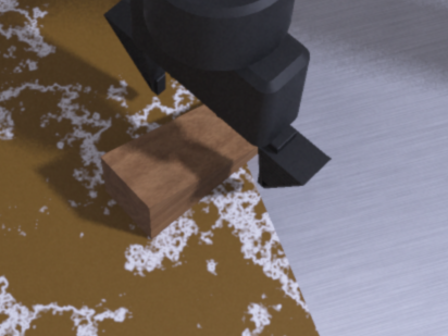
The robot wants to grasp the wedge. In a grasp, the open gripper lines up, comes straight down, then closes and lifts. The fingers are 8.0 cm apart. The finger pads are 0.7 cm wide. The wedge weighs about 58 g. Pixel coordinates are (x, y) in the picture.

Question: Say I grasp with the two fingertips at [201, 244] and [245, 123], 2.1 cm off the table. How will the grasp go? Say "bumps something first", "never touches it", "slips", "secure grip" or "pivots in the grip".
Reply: slips
